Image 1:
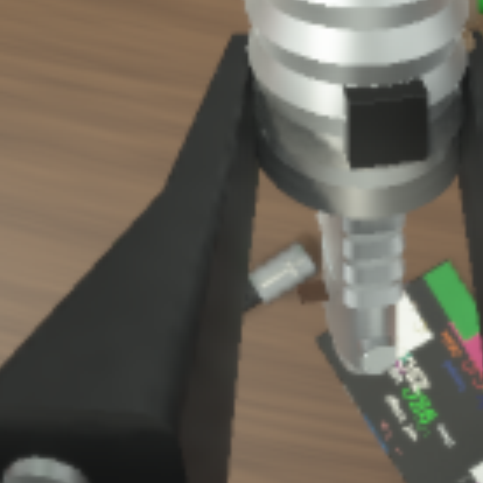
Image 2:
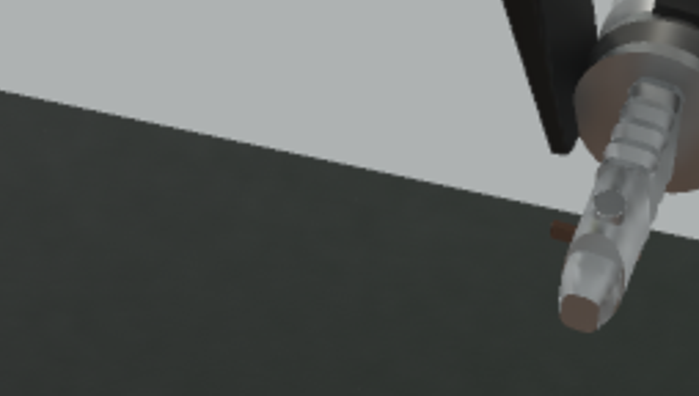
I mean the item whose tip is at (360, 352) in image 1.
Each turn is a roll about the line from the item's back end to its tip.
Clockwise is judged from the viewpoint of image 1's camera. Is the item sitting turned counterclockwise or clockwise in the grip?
Counterclockwise
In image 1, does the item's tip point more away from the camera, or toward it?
Away
